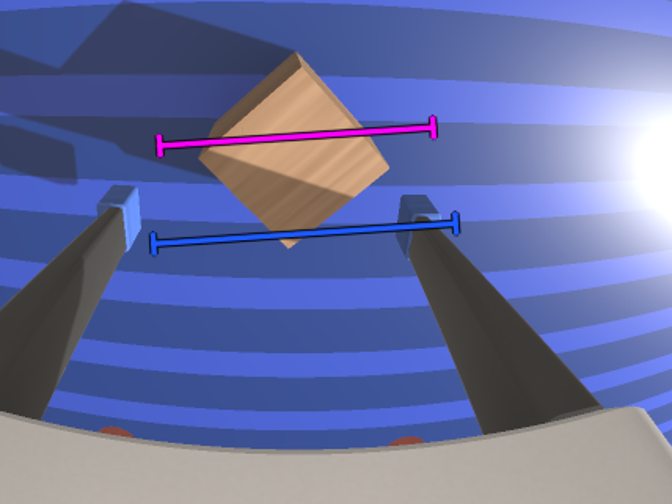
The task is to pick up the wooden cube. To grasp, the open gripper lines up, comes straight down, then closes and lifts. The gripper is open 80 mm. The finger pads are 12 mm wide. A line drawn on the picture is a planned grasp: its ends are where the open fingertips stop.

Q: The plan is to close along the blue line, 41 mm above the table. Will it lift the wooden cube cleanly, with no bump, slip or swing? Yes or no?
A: No
